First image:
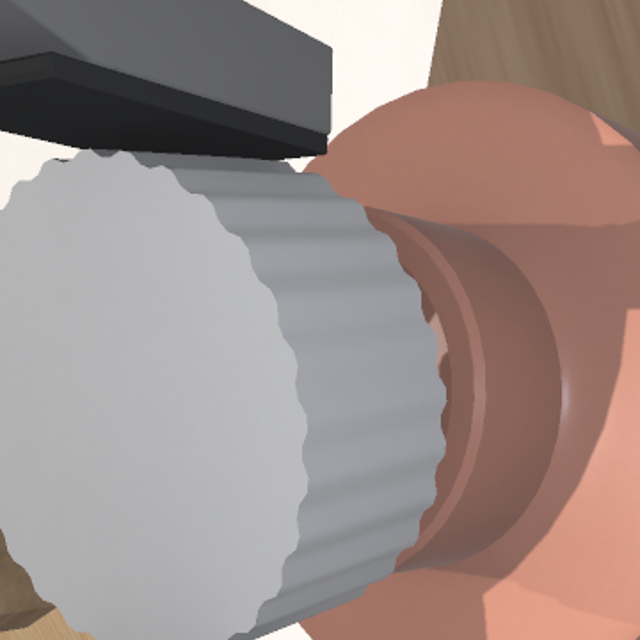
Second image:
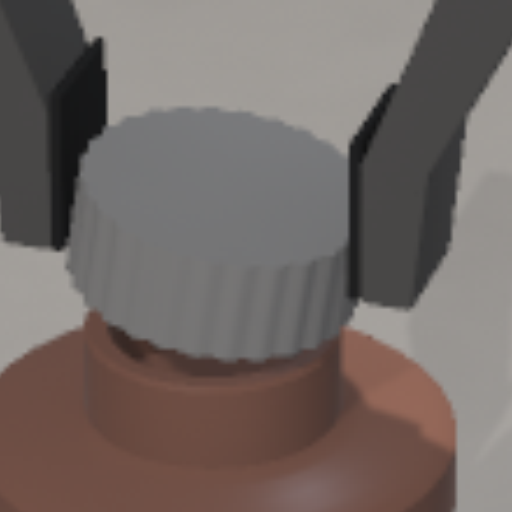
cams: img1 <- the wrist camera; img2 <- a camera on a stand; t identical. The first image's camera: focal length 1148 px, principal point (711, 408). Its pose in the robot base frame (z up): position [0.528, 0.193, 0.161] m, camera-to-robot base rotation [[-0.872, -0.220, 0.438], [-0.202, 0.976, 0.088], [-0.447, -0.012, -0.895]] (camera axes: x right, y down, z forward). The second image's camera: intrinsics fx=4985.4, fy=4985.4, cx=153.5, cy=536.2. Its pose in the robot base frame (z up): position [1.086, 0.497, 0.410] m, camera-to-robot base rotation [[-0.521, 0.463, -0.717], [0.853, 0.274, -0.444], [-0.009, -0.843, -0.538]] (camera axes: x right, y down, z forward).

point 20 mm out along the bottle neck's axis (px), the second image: (212, 187)
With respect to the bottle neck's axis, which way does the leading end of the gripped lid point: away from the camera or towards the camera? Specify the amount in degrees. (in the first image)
0°
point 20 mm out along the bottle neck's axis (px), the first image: (128, 385)
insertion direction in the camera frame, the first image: [0.45, 0.01, 0.89]
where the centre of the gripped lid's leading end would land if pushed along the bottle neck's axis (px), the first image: (327, 392)
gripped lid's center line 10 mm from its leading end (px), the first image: (164, 407)
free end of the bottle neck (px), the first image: (329, 392)
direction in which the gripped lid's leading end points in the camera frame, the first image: [0.45, -0.14, 0.88]
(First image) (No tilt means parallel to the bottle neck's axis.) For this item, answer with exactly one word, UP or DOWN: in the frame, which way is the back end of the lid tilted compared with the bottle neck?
DOWN
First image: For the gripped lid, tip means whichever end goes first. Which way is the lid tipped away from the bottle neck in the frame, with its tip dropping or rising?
rising
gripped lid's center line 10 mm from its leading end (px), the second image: (223, 212)
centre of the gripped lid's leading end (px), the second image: (212, 277)
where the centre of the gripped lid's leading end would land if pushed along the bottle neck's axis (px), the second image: (212, 323)
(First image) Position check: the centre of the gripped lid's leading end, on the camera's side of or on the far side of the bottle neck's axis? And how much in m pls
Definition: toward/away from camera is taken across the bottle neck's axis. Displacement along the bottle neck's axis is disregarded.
0.000 m
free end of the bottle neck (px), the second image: (212, 322)
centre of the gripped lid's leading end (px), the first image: (267, 390)
